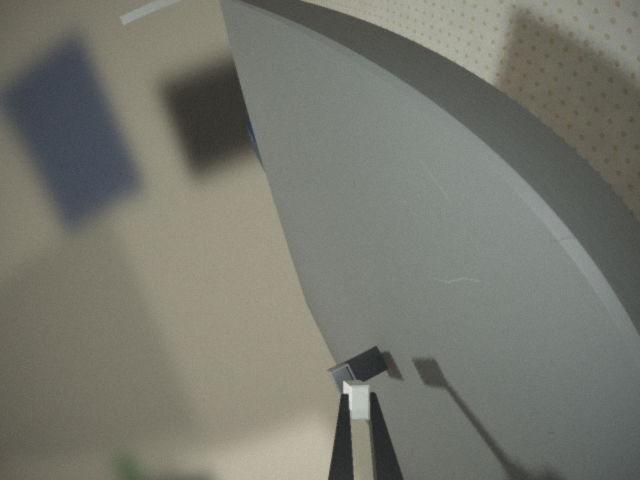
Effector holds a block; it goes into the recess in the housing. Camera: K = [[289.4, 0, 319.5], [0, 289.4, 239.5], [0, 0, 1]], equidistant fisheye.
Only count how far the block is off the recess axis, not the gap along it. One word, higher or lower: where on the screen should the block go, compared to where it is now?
higher
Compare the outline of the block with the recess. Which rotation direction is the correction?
Counterclockwise
